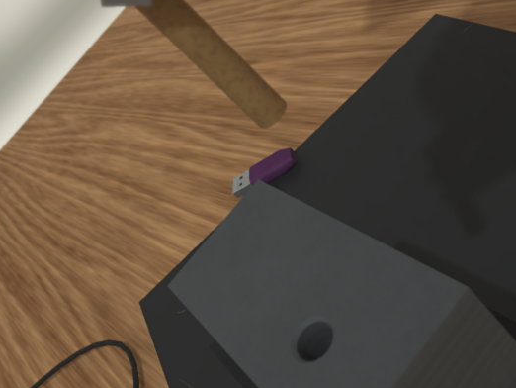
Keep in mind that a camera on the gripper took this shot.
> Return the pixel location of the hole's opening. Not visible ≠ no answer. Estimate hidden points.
(312, 338)

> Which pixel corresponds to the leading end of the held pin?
(272, 114)

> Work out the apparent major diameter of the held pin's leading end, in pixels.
36

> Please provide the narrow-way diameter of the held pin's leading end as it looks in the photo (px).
17

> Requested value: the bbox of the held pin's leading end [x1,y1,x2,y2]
[258, 100, 286, 128]

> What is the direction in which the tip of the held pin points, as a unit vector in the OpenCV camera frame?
[0.69, 0.64, 0.34]

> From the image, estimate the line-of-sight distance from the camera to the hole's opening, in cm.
13.2 cm

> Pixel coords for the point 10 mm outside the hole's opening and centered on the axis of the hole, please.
(279, 308)

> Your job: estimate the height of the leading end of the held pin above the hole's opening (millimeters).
29.1

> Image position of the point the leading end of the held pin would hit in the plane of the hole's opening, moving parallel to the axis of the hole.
(355, 205)

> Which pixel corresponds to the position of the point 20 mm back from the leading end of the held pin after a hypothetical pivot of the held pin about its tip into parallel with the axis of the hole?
(207, 42)

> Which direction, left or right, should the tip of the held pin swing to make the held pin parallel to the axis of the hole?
left

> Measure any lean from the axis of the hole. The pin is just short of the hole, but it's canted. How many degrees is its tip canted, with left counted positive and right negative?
-2.7°

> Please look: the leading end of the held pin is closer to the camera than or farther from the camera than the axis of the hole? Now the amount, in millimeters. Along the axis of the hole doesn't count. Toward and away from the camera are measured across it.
18.4 mm farther

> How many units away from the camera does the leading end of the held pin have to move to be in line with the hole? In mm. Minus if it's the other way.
-18.4
